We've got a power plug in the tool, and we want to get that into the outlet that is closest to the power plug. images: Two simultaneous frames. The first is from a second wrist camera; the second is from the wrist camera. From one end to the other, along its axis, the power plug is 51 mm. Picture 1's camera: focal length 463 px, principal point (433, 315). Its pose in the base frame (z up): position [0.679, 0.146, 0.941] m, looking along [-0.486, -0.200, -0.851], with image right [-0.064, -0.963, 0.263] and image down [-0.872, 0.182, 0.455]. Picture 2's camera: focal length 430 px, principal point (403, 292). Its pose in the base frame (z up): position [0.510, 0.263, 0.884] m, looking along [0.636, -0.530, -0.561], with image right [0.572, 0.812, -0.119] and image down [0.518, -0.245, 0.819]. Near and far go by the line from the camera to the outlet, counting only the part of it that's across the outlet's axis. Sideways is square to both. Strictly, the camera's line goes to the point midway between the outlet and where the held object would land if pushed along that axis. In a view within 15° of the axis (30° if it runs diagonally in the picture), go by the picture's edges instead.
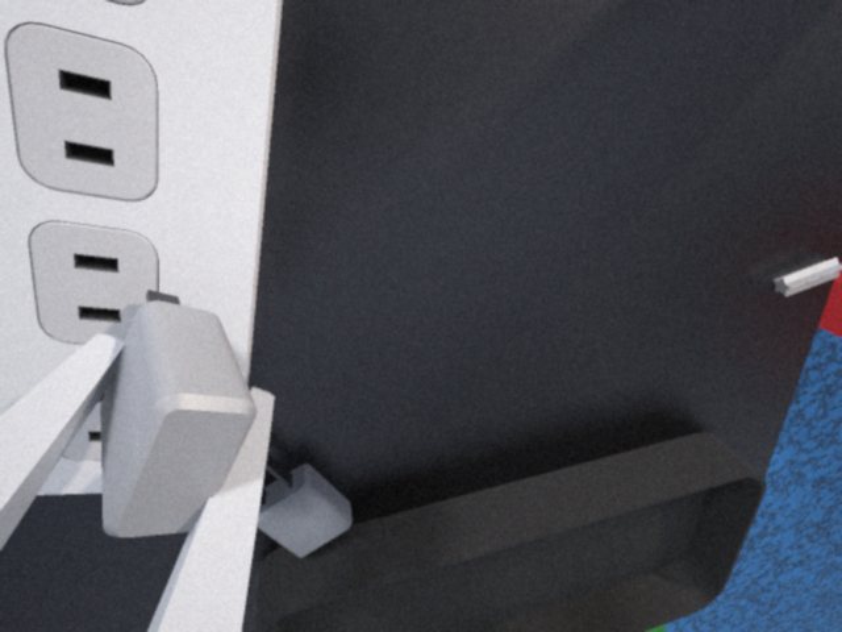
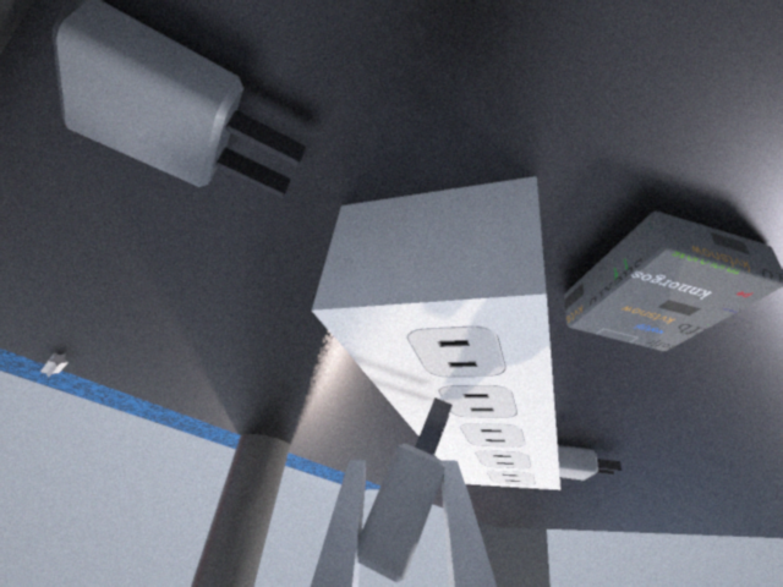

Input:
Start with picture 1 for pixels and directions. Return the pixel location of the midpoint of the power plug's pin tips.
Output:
(152, 318)
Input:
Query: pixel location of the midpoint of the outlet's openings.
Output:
(98, 289)
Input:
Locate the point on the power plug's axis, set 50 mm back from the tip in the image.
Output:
(183, 472)
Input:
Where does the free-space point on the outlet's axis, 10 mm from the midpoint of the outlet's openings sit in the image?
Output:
(81, 309)
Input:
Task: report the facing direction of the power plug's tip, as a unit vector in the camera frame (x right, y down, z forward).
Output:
[-0.53, -0.47, 0.71]
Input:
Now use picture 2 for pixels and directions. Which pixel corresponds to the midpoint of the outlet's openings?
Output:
(479, 402)
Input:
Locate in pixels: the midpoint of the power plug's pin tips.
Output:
(442, 406)
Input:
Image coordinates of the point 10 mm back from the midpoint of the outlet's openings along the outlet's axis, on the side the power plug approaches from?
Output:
(478, 432)
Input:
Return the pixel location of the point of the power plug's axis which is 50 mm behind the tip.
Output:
(380, 566)
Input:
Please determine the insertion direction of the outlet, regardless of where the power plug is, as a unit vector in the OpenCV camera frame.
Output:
[0.12, -0.82, 0.56]
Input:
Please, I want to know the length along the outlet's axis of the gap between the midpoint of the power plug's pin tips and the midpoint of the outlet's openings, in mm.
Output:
3.1 mm
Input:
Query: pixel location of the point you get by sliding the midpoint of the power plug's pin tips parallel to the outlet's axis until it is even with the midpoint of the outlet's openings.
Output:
(443, 397)
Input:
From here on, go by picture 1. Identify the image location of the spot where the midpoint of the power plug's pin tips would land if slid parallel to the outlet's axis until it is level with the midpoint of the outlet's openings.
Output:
(156, 312)
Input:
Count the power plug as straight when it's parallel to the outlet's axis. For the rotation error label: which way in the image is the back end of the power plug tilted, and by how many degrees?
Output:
Right, 16°
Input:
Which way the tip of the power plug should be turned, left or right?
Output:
It should be turned to the right.
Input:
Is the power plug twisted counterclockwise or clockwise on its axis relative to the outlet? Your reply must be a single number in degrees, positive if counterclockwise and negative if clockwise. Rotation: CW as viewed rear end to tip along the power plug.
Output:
-17
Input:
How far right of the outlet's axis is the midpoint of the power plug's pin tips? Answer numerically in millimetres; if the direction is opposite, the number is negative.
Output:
12.3
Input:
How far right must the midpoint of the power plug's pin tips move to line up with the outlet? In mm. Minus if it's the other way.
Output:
-12.3
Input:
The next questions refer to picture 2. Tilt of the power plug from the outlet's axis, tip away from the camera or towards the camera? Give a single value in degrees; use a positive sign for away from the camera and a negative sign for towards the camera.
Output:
-3
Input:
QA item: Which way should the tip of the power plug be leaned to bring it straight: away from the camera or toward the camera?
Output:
The tip should be leaned 3° away from the camera.
